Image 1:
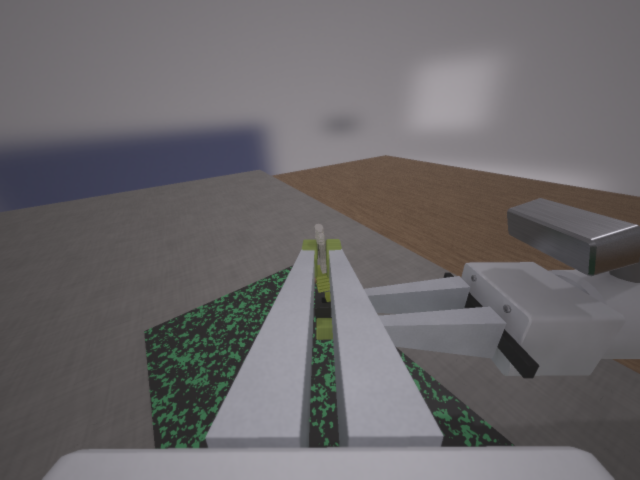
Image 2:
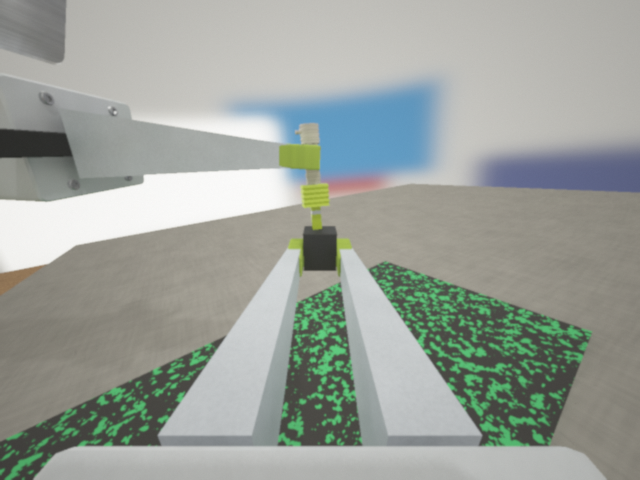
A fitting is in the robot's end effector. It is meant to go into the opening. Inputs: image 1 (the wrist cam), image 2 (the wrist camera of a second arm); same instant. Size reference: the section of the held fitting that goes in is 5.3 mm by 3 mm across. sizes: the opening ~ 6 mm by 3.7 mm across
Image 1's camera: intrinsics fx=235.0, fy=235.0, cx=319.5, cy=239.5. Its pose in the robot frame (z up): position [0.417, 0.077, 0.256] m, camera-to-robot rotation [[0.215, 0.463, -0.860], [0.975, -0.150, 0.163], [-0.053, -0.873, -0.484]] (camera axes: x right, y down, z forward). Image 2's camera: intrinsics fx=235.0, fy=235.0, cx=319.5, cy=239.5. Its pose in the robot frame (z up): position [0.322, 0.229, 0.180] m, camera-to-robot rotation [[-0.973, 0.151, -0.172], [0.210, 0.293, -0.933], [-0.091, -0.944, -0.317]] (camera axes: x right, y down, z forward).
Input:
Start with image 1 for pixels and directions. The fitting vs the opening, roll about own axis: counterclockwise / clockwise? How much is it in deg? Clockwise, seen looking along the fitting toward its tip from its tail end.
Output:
Hard to tell from this view: probably between 4° counterclockwise and 35° counterclockwise. I'd look again from closer, or from another side.

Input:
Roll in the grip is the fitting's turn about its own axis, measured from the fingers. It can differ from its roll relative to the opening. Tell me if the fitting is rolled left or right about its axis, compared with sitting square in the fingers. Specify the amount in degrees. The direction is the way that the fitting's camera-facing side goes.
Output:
Unclear from this view: probably between 11° left and 20° right. I'd look again from closer, or from another side.

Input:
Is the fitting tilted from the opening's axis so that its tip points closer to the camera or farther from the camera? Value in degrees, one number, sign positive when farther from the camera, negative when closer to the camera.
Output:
4

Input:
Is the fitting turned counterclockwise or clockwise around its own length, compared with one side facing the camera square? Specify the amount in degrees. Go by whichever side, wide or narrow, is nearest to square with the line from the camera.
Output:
Can't tell exactly from this view: somewhere between 28° clockwise and 19° counterclockwise. A closer look or another angle would help.

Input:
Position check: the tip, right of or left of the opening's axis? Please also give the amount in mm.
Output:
right, 3 mm
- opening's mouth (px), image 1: (324, 300)
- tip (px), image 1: (328, 299)
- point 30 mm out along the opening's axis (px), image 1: (322, 261)
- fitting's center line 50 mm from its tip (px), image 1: (319, 233)
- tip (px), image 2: (317, 228)
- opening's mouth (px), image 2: (317, 228)
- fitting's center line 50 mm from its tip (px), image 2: (309, 133)
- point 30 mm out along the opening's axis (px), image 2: (317, 175)
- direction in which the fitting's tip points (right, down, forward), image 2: [0.07, 0.96, 0.26]
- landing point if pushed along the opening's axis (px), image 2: (317, 229)
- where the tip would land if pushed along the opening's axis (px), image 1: (328, 299)
